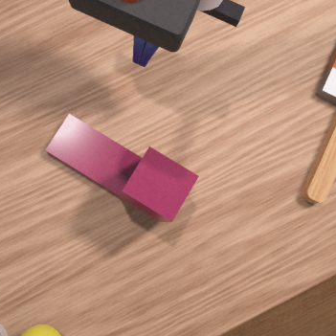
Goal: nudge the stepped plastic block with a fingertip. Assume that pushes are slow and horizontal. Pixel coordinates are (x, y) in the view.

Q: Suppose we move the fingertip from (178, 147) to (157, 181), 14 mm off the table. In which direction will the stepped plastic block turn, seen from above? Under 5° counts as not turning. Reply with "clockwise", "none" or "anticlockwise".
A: clockwise
